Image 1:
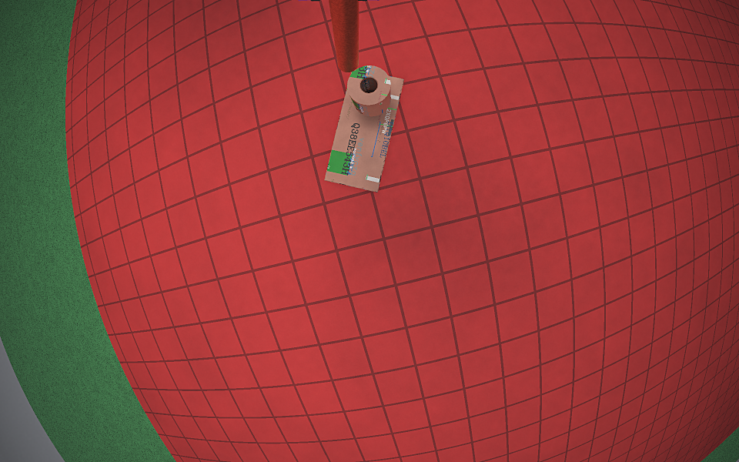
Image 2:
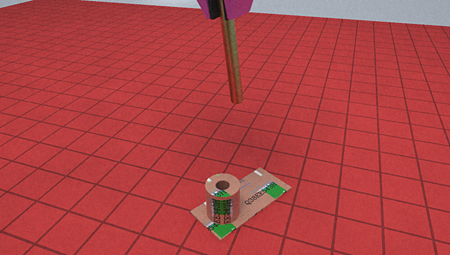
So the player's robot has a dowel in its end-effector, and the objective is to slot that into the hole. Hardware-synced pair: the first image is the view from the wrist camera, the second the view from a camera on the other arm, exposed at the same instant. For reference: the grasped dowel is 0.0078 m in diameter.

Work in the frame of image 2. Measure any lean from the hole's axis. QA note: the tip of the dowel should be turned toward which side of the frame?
Left
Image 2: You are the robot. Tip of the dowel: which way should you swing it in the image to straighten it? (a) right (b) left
b
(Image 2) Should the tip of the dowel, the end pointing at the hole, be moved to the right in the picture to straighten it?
No
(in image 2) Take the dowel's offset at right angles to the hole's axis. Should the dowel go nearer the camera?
Yes
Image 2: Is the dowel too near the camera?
No
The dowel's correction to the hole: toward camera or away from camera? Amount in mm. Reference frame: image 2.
Toward camera, 9.3 mm.
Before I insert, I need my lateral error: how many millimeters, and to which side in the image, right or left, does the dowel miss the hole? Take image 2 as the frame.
10.2 mm, right
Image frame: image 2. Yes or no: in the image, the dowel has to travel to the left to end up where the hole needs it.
Yes
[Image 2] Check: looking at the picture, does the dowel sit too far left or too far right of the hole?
Too far right
